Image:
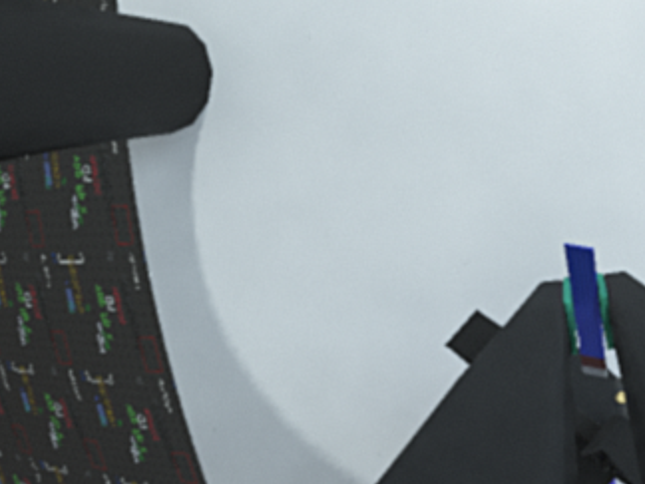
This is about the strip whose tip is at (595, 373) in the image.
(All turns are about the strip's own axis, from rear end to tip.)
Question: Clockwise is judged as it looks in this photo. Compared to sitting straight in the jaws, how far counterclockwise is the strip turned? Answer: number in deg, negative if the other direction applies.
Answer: -23
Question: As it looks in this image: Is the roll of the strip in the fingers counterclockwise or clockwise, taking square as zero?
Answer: Clockwise
